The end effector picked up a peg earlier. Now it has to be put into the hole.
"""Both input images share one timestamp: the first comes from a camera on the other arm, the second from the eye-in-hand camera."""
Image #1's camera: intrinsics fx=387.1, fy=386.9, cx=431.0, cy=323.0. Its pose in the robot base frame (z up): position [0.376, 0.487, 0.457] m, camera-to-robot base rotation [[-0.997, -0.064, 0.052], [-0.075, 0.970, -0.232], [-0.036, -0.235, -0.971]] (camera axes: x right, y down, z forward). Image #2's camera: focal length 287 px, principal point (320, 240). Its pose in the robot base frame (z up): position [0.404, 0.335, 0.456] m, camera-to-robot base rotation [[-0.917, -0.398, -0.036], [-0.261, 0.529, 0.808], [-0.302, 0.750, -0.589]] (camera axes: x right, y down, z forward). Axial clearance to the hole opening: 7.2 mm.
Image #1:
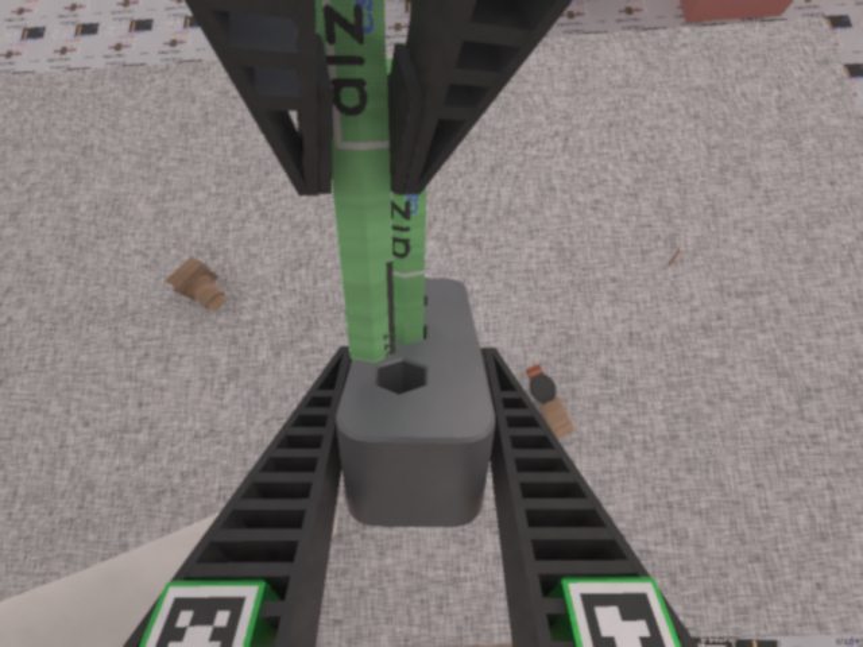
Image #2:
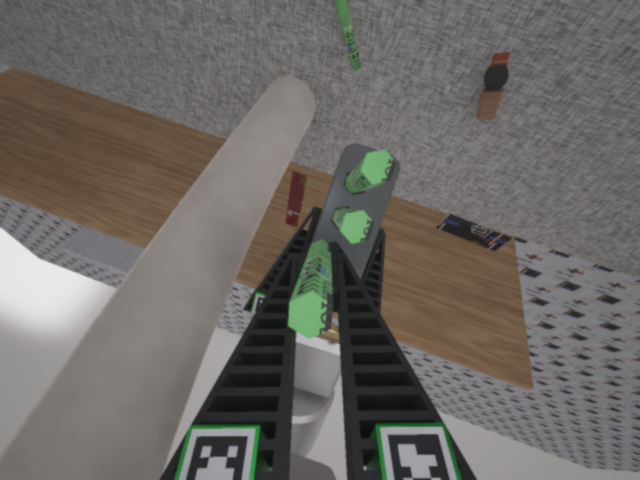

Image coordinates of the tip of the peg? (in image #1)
(371, 348)
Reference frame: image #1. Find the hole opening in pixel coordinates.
(401, 374)
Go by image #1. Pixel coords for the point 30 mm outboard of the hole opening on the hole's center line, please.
(400, 263)
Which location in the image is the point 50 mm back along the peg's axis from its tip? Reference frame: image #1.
(356, 122)
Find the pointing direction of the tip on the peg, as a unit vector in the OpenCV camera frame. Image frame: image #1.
[-0.02, 0.86, 0.51]
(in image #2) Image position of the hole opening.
(331, 253)
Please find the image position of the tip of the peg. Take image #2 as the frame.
(320, 249)
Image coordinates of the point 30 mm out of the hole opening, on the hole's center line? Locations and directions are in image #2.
(333, 263)
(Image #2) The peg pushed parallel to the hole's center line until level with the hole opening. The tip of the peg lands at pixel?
(320, 248)
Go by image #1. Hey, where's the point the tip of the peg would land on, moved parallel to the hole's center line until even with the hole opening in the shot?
(373, 371)
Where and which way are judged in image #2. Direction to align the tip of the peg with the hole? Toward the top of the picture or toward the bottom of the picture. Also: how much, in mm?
Down, 3.2 mm
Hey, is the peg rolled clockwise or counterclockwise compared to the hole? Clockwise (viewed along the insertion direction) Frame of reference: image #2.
Counterclockwise
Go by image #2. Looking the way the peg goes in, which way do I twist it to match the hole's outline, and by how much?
Clockwise, 15°
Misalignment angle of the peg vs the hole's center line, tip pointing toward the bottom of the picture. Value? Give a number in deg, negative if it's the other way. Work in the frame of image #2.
-1
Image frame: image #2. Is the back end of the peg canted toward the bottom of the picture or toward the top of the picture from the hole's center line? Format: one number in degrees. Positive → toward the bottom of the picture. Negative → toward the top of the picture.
1
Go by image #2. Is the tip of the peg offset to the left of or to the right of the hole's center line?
Left
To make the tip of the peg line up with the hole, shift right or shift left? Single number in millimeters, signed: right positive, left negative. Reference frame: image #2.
6.6
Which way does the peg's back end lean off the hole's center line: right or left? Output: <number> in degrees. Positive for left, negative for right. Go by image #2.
1
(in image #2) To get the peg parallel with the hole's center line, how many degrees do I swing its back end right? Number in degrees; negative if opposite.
1
